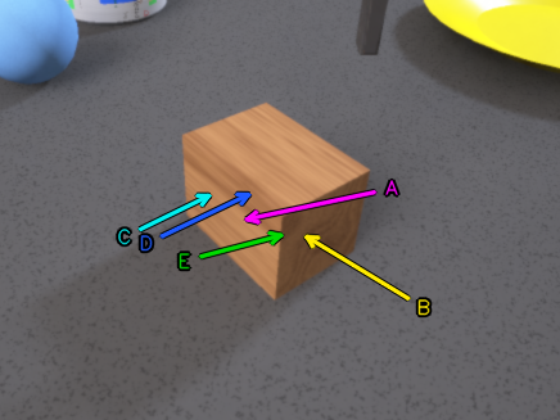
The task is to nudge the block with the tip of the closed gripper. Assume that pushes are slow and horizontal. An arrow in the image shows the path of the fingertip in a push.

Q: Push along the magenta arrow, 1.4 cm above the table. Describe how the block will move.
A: It slides, and turns clockwise by about 45° (seen from above).
